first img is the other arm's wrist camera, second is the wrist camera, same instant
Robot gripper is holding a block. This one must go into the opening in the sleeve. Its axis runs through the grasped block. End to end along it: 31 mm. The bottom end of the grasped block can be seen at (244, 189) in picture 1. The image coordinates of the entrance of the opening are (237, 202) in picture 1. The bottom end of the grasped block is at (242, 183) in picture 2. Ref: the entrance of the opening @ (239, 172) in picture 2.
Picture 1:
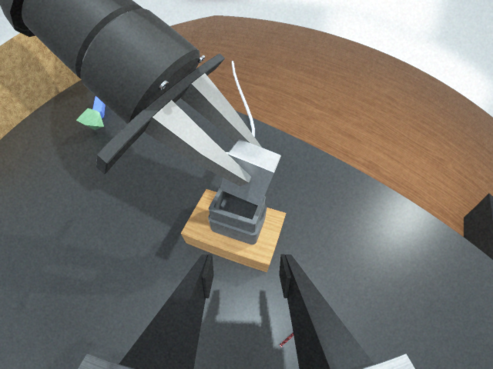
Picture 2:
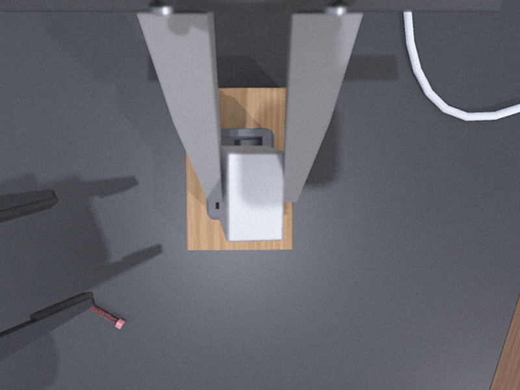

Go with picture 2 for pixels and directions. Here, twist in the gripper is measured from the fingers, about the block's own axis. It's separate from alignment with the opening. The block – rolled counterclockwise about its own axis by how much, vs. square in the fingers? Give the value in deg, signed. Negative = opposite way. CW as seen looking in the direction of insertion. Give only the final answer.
-1
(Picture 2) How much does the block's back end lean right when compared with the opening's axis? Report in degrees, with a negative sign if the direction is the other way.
9
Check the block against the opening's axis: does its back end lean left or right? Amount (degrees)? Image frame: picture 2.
Right, 9°
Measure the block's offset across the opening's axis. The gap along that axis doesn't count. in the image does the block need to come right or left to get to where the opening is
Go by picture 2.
left
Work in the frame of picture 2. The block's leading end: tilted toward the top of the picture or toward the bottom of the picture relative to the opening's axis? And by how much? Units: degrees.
Up, 9°
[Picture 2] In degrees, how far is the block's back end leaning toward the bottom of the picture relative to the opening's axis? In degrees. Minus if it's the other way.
9
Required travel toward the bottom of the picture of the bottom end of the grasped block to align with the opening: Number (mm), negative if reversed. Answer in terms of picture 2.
-4.5
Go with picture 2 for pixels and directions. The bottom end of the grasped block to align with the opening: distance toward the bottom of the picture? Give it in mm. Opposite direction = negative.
-4.5
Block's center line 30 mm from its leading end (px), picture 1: (255, 155)
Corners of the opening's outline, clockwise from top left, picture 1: (223, 187), (260, 198), (252, 219), (213, 207)
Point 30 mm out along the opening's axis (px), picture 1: (236, 174)
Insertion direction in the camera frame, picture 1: [-0.01, 0.62, 0.78]
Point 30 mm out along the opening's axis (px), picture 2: (235, 168)
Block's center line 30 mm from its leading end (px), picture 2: (255, 197)
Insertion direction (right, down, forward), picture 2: [0.00, 0.00, 1.00]
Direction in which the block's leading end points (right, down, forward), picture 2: [-0.16, -0.16, 0.97]
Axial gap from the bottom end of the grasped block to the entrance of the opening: 14.4 mm
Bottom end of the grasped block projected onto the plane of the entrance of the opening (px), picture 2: (244, 183)
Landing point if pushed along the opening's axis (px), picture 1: (244, 202)
